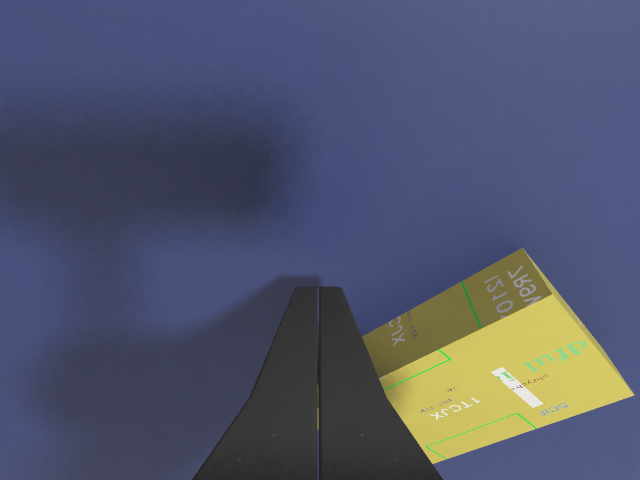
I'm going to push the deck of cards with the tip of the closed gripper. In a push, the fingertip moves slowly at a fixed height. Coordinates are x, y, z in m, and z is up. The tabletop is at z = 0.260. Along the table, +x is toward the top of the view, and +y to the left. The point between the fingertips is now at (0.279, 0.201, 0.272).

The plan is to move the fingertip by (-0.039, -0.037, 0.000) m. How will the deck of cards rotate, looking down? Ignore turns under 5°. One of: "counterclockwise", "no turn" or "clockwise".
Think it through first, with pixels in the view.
The push goes from (318, 292) to (425, 370).
In the view, it goes mostly right.
The center of mass is at (451, 382). Projected to the push's height, it's at (453, 389).
The push's line passes through the center of mass.
Pushing right, through the center of mass, slides it with almost no turn.
Answer: no turn

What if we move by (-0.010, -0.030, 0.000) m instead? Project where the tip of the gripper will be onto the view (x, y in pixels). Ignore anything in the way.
(416, 316)

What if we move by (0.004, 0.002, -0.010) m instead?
(310, 260)

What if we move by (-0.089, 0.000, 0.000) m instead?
(318, 436)
